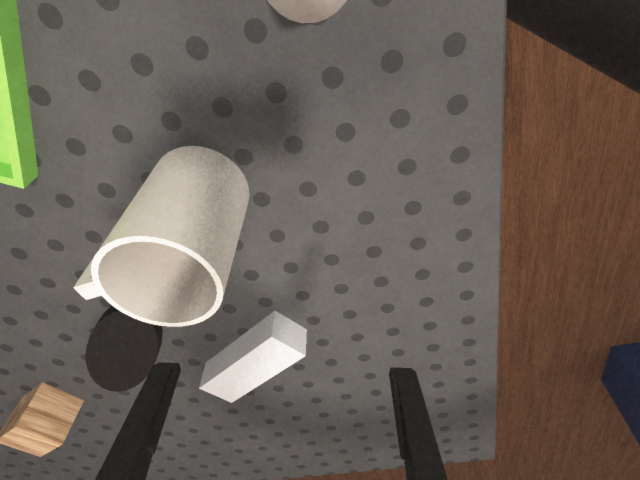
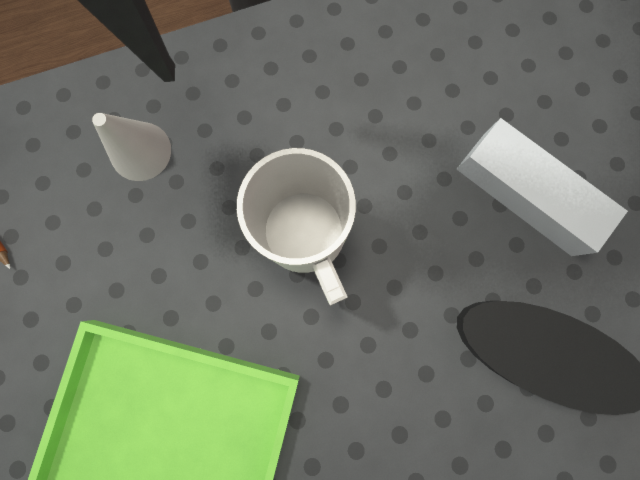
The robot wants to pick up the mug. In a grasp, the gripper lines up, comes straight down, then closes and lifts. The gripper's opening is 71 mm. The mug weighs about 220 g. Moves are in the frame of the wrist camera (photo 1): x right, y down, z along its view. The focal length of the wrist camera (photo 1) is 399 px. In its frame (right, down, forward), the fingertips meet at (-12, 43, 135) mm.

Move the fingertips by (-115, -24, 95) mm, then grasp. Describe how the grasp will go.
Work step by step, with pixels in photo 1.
Open fingertips: (39, 272) and (162, 275)
Their height above the table: 94 mm
Way in: clear.
The fingers overlap it by 8 mm from their tips.
Width at the pads: 3 mm
Once gripped, the pads press on it head-on.
Weight: about 220 g
Center of mass: (177, 227), 28 mm horizontally from the middle of where it's gripped
The pads can hold that.
Answer: It's held firmly, and lifts cleanly.
